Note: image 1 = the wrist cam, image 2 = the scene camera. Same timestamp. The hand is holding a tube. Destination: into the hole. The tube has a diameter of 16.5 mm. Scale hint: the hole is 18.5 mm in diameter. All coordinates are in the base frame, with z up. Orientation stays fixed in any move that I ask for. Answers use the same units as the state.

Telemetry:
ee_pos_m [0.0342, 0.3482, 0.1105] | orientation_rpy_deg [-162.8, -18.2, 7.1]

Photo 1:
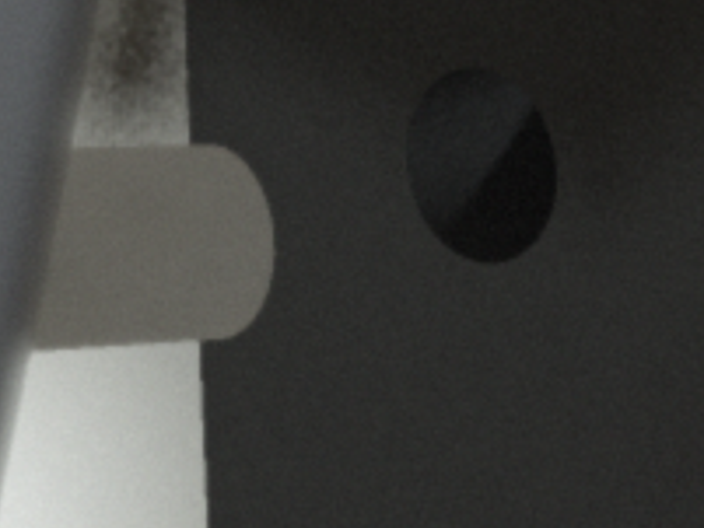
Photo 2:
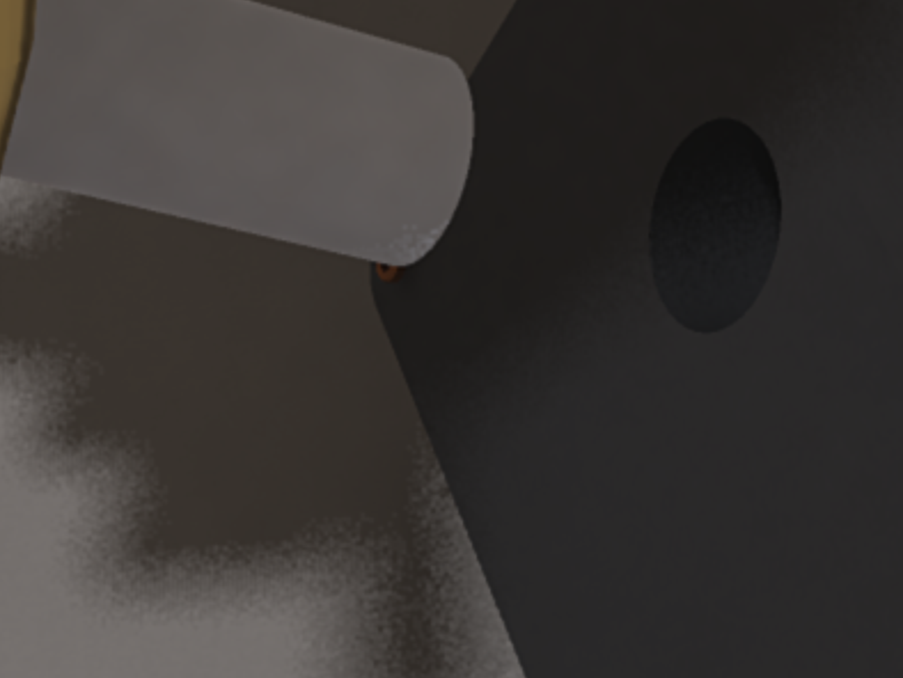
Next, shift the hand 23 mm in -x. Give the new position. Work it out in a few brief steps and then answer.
Now at [0.0342, 0.3482, 0.1105]
Move by [-0.0230, 0.0000, 0.0000]
x: 0.0342 - 0.0230 = 0.0112
y: 0.3482 + 0.0000 = 0.3482
z: 0.1105 + 0.0000 = 0.1105
Final answer: [0.0112, 0.3482, 0.1105]

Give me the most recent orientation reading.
[-162.8, -18.2, 7.1]
